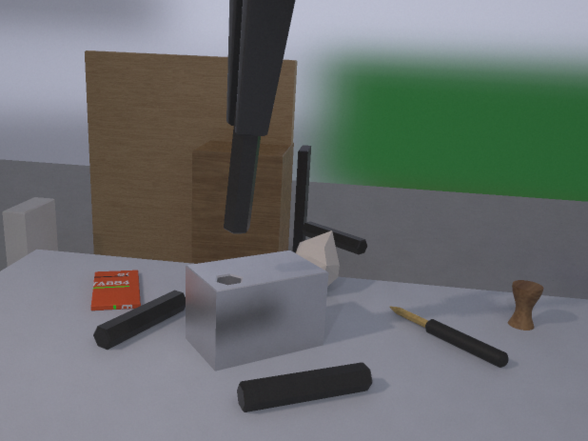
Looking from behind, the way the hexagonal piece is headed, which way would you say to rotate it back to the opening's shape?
Counterclockwise.
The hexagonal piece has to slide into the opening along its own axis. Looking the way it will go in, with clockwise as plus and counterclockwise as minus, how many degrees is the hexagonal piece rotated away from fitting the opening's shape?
+11°
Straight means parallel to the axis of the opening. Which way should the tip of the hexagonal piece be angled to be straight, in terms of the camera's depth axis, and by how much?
Toward the camera, 9°
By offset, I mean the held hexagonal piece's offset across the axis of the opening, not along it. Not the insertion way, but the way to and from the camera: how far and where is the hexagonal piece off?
5.1 mm too far from the camera
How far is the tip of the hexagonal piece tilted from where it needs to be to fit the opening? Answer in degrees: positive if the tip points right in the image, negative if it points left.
-4°
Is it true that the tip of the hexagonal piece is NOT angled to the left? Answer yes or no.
no
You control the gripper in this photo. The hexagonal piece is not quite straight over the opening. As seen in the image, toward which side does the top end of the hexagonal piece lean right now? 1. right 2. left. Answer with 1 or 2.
1
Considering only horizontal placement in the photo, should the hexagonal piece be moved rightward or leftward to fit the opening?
It should be moved leftward.
